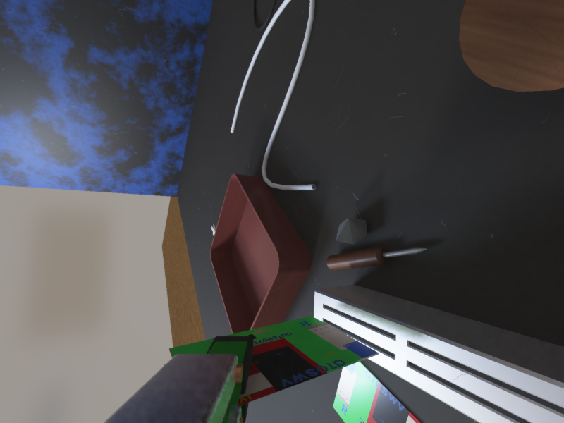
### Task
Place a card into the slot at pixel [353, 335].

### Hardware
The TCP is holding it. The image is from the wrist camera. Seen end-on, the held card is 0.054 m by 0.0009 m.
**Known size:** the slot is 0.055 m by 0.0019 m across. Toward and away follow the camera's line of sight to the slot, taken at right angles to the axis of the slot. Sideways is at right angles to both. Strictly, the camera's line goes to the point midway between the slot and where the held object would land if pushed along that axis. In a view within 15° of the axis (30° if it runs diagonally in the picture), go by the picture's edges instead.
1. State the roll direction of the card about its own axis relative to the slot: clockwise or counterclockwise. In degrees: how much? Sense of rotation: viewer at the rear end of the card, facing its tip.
0°
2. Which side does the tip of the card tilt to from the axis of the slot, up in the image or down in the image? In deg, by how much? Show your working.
Tip at (340, 332)
50 mm back along its center line: (259, 355)
If it were straight, that would be at (260, 351)
The difference has a component of 3.7 px down in the image
At about 2.36 px/mm, that's 3.7 / 2.36 = 1.6 mm
Its rear end leans asin(1.6 / 50) = 2° that way, so its tip points up in the image
Answer: Up, 2°
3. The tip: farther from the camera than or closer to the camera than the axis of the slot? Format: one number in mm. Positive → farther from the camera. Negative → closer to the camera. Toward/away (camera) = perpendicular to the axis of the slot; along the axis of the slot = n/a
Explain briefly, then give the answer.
Tip at (340, 332), slot at (353, 335)
Gap along the axis ≈ 10.5 mm
Pushed straight in, it lands at (354, 329)
Its miss has a component of 2.7 px closer to the camera
Scale that way ≈ 1.16 px/mm
Offset = 2.7 / 1.16 = 2.3 mm
Answer: -2.3
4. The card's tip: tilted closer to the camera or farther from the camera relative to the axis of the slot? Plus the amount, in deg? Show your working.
Tip at (340, 332)
50 mm back along its center line: (259, 355)
If it were straight, that would be at (260, 351)
The difference has a component of 1.3 px farther from the camera
At about 0.89 px/mm, that's 1.3 / 0.89 = 1.5 mm
Its rear end leans asin(1.5 / 50) = 2° that way, so its tip points closer to the camera
Answer: Closer, 2°
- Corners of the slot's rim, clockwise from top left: (323, 319), (393, 354), (393, 357), (323, 321)
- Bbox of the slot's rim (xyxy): [323, 319, 393, 357]
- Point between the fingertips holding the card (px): (233, 358)
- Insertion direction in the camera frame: [0.86, 0.04, 0.51]
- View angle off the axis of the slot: 48°
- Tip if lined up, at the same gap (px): (339, 339)
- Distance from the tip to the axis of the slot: 4.0 mm
